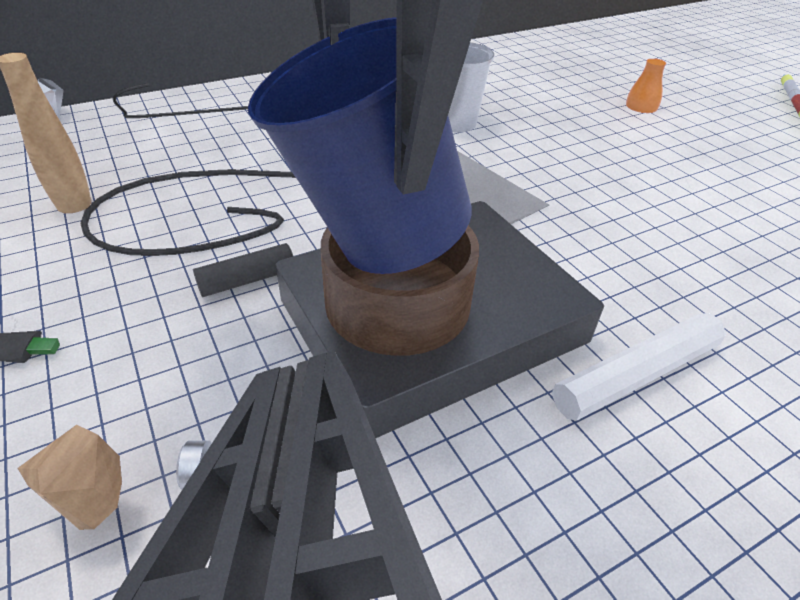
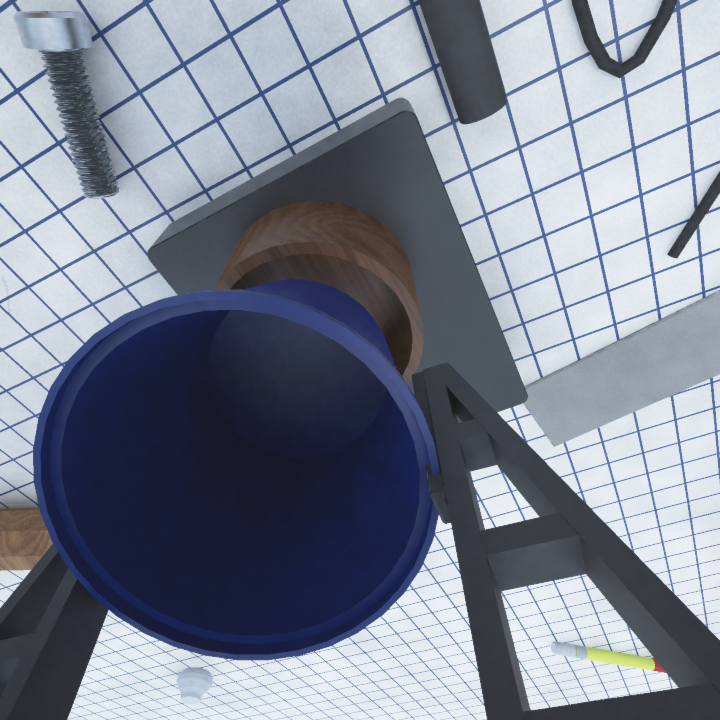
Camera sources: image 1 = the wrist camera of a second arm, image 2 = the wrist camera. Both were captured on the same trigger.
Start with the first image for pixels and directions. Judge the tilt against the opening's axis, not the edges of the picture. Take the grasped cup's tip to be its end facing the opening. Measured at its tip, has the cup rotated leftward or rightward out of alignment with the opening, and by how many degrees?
Rightward, 21°
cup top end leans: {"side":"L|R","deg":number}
{"side":"L","deg":21}
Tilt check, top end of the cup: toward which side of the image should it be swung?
Right
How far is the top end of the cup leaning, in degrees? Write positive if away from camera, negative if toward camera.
-3°
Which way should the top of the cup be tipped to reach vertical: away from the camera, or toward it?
away
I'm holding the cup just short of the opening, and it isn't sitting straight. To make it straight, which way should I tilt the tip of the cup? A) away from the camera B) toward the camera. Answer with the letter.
B
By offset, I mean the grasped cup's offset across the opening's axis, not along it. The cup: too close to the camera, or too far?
Too close
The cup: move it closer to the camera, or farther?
Farther
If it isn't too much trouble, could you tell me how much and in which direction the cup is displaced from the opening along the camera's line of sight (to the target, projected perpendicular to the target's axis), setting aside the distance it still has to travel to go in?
3.2 mm toward the camera
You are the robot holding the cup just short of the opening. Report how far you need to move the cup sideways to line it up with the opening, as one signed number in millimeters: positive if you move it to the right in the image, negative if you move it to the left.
-1.8 mm
